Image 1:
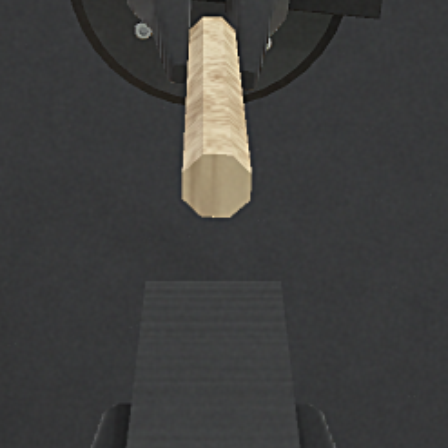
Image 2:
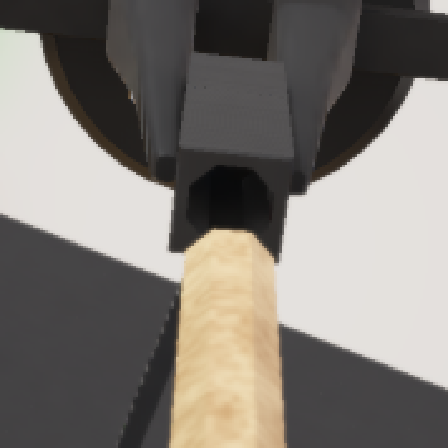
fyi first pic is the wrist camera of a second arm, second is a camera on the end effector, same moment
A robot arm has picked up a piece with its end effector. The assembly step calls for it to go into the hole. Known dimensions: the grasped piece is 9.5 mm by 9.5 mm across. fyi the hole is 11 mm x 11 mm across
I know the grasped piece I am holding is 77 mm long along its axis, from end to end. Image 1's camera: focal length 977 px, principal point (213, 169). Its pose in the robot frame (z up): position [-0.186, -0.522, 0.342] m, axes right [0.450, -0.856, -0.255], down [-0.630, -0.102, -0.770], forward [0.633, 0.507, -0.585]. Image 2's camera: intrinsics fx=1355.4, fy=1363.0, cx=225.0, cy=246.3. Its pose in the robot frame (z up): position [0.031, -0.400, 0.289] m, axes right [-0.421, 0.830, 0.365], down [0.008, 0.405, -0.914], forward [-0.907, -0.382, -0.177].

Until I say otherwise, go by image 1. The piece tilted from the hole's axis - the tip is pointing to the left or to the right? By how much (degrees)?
right, 1°
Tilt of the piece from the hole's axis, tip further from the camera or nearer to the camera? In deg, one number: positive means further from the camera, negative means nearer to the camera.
-3
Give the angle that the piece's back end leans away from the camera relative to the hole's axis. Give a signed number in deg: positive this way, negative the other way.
+3
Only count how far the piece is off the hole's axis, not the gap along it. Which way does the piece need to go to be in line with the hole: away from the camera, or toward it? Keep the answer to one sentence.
It needs to go away from the camera.
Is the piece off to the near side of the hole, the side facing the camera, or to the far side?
near
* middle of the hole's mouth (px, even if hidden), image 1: (213, 334)
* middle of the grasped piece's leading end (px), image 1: (216, 186)
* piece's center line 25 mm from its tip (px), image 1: (214, 123)
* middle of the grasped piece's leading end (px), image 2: (228, 271)
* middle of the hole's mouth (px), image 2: (230, 206)
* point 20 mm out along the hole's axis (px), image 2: (228, 269)
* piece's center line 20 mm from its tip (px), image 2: (227, 367)
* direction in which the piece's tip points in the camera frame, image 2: [0.01, -0.43, 0.90]
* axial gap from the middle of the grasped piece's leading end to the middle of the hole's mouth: 0.030 m
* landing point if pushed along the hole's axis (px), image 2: (229, 177)
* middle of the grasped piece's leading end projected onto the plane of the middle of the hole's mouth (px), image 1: (217, 306)
